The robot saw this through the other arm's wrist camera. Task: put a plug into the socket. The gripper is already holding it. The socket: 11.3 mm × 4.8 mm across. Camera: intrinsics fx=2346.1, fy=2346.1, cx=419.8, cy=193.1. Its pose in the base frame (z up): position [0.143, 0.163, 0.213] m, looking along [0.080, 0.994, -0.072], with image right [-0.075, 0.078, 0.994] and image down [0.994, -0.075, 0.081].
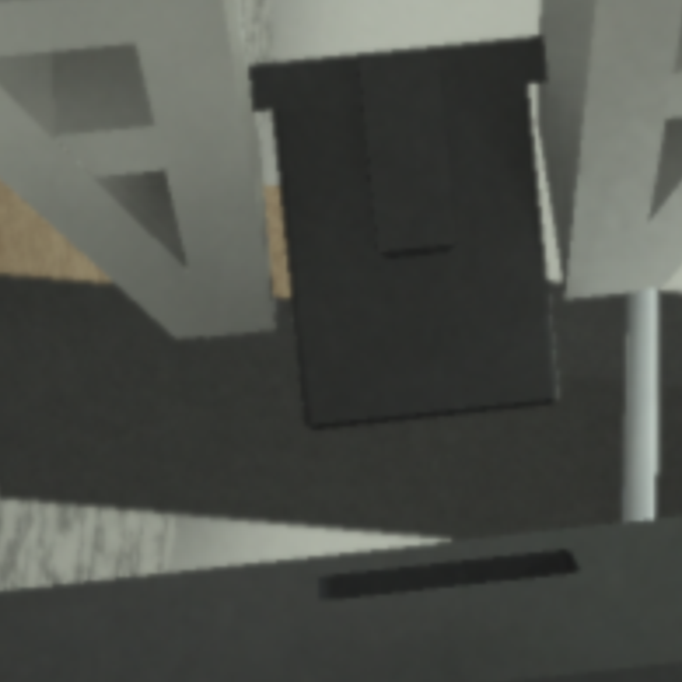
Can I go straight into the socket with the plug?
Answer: Yes. It's lined up and straight, so slide it straight in.

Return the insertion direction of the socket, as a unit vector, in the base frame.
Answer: [0.98, 0.00, 0.17]

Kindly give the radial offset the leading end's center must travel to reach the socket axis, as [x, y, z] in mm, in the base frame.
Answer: [0.0, 0.0, 0.0]

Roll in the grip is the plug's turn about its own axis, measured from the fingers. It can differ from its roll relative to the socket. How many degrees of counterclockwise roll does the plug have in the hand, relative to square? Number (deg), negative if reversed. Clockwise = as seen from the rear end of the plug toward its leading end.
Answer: 0

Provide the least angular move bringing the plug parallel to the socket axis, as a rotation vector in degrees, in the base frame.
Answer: [0, 0, 0]

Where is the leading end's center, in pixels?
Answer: (430, 410)

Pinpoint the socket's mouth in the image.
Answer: (447, 574)

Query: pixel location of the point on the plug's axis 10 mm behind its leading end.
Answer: (407, 181)

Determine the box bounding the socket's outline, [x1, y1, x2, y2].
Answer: [317, 548, 581, 601]

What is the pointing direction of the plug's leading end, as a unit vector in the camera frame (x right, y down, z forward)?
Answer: [0.10, 0.99, 0.07]

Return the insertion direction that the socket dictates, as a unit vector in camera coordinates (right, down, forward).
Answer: [0.10, 0.99, 0.07]

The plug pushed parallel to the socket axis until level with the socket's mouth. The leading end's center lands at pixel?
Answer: (447, 574)

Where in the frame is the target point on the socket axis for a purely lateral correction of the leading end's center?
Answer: (430, 410)

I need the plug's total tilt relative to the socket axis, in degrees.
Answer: 0
